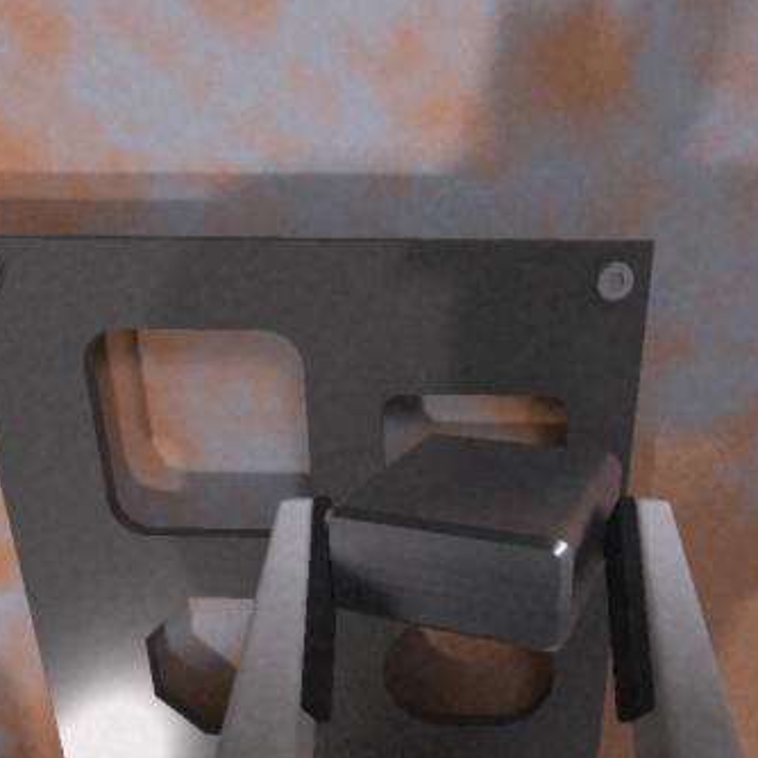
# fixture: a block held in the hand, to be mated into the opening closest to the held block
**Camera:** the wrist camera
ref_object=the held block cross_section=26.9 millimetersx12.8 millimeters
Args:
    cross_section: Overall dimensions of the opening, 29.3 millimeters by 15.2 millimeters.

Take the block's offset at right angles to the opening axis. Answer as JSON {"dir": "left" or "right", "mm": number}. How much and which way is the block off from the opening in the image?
{"dir": "right", "mm": 6}
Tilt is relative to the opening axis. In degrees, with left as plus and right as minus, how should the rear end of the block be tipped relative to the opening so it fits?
-19.7°
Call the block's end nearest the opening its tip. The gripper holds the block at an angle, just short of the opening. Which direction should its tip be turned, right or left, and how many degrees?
Left, 19.7 degrees
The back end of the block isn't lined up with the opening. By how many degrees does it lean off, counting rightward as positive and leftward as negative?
-19.7°
